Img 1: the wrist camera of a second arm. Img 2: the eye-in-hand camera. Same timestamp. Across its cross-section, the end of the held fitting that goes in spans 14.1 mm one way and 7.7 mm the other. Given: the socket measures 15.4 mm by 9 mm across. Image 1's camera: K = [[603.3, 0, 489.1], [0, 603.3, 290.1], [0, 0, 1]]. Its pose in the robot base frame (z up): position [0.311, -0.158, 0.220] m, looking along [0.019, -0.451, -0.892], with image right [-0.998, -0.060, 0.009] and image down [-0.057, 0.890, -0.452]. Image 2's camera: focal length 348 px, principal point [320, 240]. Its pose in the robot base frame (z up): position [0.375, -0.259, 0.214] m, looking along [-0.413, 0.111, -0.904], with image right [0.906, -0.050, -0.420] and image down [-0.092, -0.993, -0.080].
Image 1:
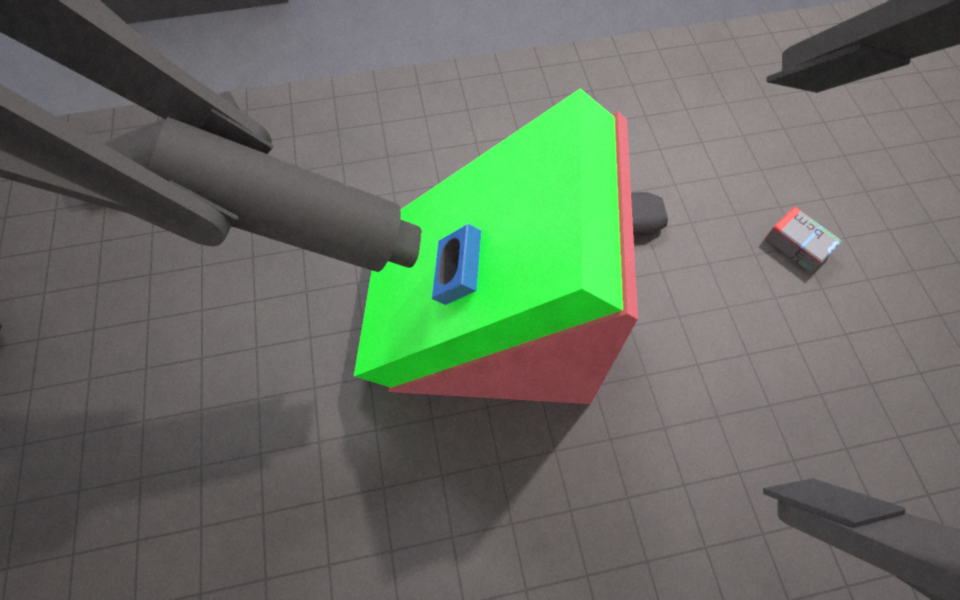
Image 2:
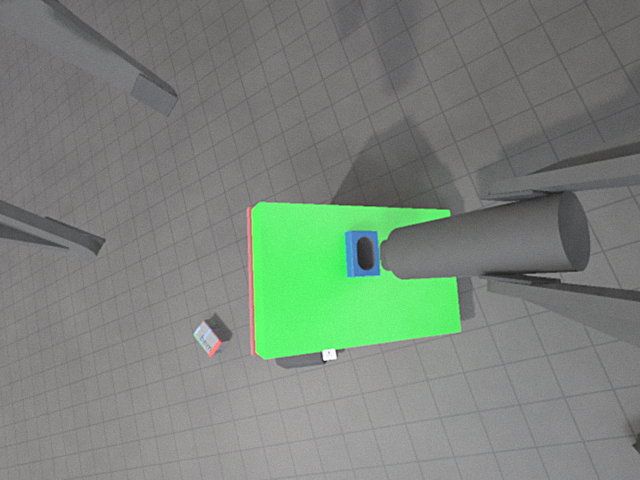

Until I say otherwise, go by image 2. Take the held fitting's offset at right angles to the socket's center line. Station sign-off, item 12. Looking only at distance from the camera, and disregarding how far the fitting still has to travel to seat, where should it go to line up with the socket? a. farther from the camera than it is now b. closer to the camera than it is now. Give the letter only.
b
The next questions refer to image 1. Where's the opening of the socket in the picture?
[449, 260]
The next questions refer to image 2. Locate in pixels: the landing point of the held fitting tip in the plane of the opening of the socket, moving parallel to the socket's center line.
[373, 257]
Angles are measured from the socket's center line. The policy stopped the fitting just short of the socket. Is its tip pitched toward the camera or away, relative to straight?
Its tip is pitched toward the camera.
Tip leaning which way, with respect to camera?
Toward the camera.
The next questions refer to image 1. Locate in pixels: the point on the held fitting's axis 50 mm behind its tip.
[245, 188]
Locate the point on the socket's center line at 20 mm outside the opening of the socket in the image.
[395, 234]
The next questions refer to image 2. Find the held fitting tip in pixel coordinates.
[386, 255]
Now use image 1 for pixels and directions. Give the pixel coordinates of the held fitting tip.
[415, 247]
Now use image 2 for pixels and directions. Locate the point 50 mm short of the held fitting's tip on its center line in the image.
[495, 240]
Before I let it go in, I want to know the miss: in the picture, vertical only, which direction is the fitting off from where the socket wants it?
Down
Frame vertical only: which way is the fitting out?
Toward the bottom
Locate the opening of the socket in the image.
[365, 253]
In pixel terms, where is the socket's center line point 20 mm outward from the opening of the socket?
[390, 249]
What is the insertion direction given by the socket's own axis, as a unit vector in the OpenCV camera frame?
[-0.39, 0.12, 0.91]
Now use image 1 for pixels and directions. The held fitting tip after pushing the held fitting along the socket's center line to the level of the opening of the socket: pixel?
[441, 259]
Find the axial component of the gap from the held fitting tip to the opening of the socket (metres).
0.0101 m
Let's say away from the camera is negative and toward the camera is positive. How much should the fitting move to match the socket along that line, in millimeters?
+4.5 mm
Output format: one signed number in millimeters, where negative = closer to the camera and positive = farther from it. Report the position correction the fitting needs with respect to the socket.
-4.5
